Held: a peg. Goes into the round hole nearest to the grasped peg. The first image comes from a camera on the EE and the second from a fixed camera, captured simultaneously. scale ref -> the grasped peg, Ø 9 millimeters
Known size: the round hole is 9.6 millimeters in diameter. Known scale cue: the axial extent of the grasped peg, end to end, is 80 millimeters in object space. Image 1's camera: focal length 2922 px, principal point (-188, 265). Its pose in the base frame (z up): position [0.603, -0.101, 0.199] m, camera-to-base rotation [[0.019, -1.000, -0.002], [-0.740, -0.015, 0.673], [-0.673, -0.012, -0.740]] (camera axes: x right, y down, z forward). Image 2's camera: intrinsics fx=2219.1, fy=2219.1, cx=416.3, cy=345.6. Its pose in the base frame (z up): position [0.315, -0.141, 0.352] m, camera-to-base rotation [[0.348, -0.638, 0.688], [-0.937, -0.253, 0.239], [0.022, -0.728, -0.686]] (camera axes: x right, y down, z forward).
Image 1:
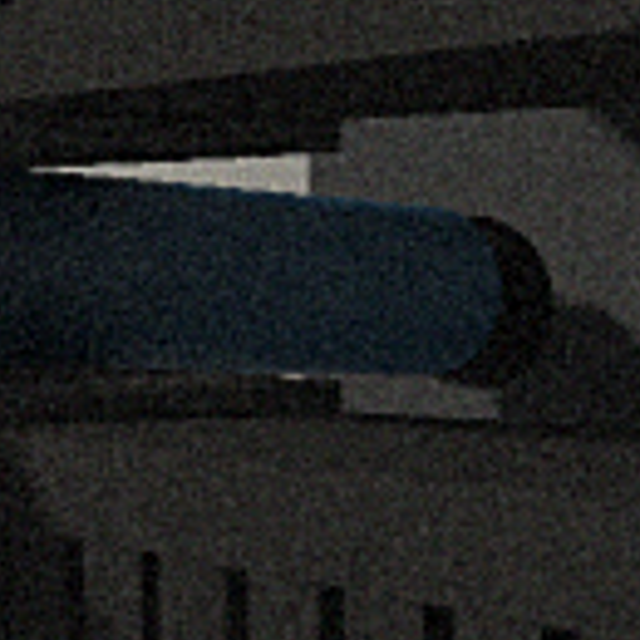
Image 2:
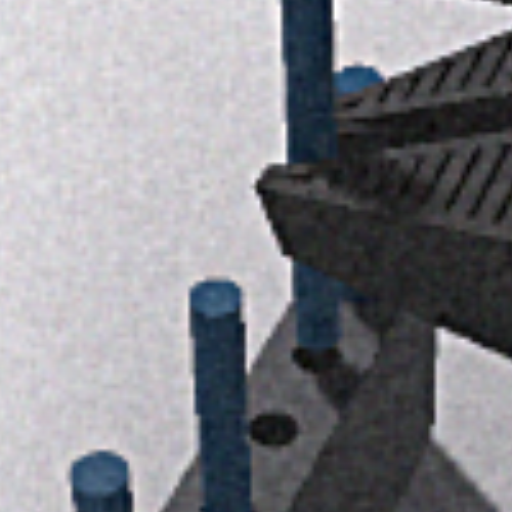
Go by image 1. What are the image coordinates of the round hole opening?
(473, 303)

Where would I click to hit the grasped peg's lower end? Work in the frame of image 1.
(426, 290)

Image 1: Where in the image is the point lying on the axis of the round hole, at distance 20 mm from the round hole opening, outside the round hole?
(267, 302)

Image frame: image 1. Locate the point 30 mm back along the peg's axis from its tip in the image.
(69, 271)

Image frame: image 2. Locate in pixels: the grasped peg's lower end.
(318, 334)

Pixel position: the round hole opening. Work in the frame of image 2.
(317, 355)

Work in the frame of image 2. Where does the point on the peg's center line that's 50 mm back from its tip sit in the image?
(311, 121)

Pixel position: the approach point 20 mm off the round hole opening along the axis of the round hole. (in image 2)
(316, 278)

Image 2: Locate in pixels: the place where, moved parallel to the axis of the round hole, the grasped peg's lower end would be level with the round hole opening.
(318, 353)

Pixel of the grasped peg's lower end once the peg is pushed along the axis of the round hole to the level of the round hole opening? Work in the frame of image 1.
(473, 291)

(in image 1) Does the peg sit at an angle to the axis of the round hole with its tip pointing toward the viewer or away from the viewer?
toward

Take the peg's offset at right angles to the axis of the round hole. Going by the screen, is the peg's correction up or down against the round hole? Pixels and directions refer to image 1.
The correction is down on the screen.

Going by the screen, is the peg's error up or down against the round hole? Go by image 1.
The error is up on the screen.

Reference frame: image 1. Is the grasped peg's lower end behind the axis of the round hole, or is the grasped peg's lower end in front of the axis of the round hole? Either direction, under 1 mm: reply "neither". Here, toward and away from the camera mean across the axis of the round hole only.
neither

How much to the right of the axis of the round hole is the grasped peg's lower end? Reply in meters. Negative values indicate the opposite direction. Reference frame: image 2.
0.000
